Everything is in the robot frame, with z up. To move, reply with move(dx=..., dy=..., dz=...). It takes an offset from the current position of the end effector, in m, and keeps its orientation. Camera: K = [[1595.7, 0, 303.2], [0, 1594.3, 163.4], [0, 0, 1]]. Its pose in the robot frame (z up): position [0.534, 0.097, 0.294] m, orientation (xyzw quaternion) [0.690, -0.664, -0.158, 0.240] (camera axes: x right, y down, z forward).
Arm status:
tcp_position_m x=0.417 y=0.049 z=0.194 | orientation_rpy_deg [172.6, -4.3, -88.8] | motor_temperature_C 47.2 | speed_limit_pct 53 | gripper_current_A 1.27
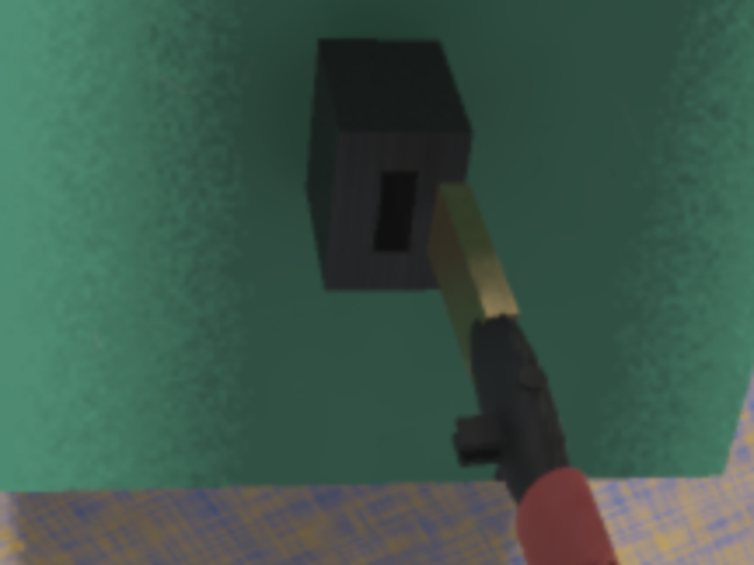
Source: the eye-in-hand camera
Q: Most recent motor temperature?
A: 47.2 C
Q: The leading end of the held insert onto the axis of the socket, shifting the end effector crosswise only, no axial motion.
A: move(dx=-0.004, dy=0.005, dz=0.000)
